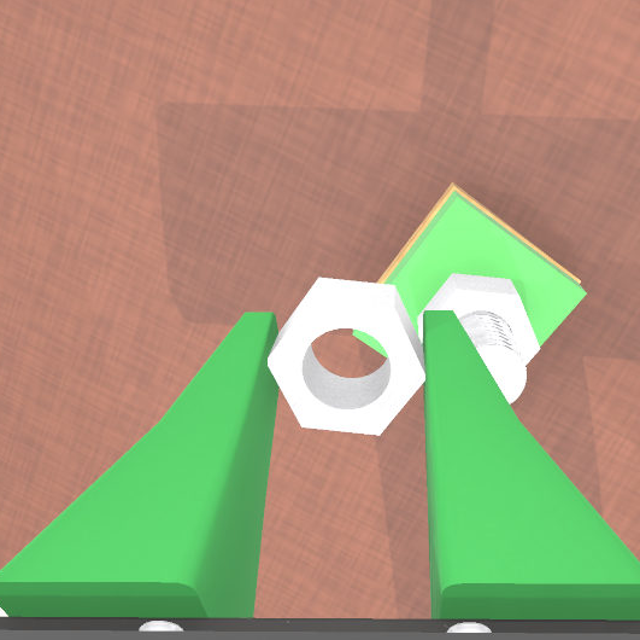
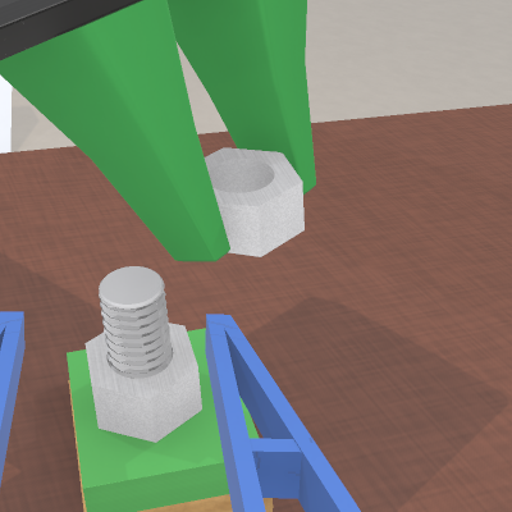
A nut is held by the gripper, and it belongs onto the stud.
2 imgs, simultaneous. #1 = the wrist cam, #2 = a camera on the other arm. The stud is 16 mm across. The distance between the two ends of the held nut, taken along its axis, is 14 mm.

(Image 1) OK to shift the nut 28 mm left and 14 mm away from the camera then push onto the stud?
No. That move goes the wrong way. Move the nut 28 mm right and 14 mm away from the camera. Then push it straight on.

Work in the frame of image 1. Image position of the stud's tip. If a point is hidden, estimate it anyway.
(490, 379)

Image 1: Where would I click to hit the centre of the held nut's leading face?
(351, 341)

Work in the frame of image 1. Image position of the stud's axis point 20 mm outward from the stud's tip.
(504, 425)

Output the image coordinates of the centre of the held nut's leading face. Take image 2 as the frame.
(243, 223)

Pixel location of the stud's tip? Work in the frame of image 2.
(130, 284)

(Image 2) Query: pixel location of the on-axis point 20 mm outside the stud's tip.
(121, 212)

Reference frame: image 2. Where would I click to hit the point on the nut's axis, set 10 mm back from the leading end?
(240, 188)

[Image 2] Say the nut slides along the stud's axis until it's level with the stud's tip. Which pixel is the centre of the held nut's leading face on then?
(244, 243)

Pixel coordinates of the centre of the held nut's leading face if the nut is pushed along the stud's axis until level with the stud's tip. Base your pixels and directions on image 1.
(352, 331)
